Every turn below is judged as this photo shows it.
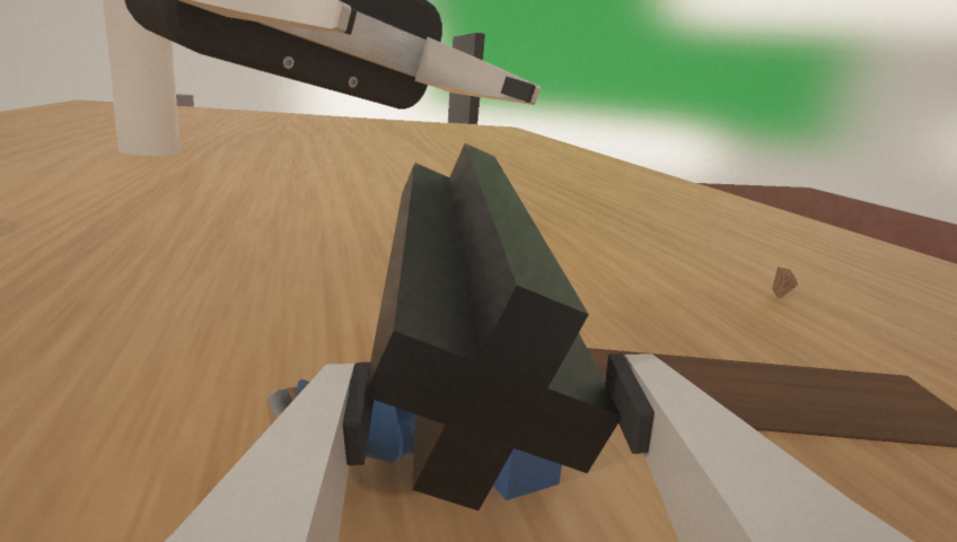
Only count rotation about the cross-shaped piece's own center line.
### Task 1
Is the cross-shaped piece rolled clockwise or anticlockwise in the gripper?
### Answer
Clockwise
